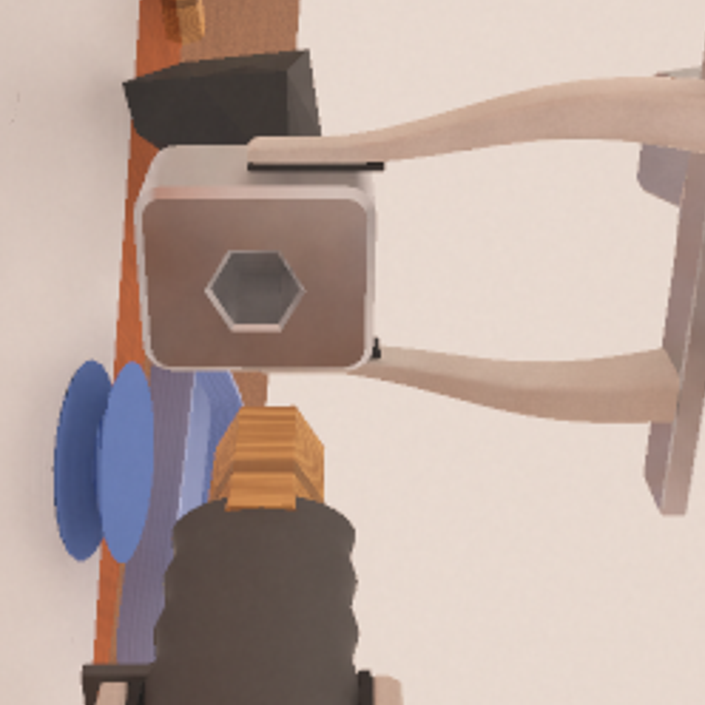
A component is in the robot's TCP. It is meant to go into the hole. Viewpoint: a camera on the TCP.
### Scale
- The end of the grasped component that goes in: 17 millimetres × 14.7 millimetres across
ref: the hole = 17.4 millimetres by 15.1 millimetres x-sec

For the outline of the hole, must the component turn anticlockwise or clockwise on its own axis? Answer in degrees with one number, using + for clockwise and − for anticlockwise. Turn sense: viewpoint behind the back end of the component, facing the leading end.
1
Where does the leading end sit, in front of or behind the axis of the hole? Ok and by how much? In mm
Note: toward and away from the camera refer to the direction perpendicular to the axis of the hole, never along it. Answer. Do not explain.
behind, 2.1 mm
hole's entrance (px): x=255, y=291
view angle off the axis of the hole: 25°
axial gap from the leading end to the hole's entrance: 52.3 mm
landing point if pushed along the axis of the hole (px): x=281, y=303
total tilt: 0°
